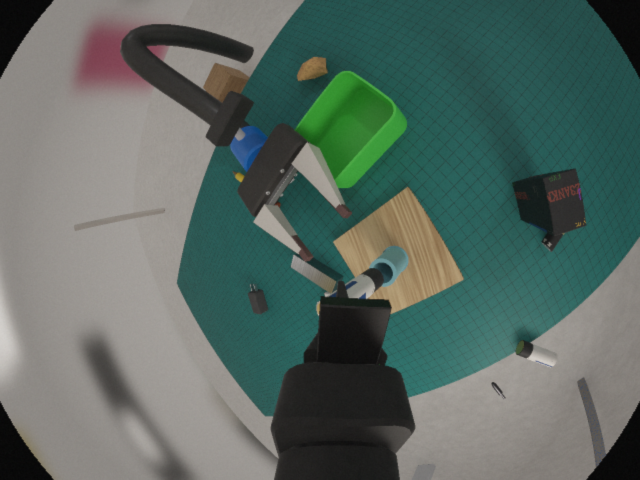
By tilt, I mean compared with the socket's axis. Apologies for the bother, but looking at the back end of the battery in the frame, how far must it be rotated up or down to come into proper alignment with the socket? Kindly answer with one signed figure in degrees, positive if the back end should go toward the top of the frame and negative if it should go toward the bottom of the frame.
+3.8°
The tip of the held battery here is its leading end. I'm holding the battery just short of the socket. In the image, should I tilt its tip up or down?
Down
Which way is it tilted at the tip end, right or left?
right
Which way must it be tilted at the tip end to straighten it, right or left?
left
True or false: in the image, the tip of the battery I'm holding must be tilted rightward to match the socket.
False
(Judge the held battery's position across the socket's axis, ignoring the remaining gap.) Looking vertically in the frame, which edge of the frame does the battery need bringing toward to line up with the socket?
The bottom edge
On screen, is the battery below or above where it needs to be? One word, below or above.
above
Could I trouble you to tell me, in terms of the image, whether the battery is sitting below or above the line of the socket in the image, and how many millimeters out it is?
Above, 4 mm
